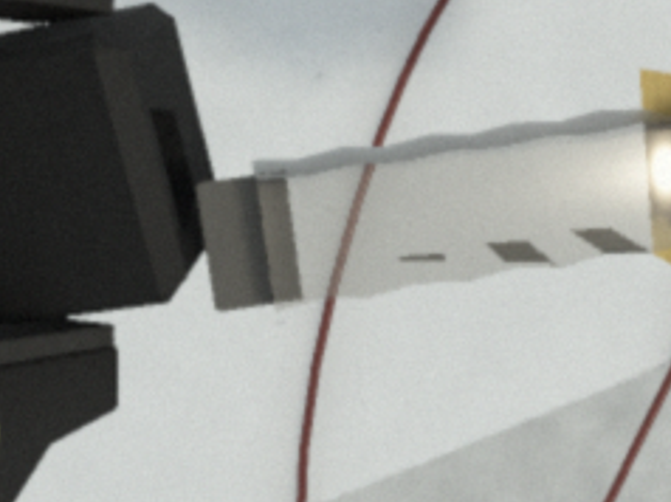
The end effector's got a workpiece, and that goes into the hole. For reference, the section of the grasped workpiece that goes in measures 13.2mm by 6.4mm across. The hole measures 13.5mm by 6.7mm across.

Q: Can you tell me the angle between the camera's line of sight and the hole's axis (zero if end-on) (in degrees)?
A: 70°
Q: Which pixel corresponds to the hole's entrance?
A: [176, 163]
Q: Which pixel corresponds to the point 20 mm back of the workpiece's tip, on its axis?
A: [399, 212]
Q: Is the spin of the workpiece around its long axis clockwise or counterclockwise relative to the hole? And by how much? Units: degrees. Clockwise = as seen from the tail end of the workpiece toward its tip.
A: clockwise, 6°
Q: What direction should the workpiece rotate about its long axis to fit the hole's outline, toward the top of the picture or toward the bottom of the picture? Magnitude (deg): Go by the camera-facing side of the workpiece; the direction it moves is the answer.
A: down, 6°
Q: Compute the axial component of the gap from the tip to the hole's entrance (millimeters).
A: 1 mm
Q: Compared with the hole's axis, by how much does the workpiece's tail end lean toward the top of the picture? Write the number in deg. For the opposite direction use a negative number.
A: -1
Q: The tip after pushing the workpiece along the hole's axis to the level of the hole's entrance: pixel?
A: [193, 243]
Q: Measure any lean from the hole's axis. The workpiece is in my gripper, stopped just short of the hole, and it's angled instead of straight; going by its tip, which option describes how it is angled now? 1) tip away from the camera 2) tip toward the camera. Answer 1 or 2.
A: 2
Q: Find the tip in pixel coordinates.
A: [205, 241]
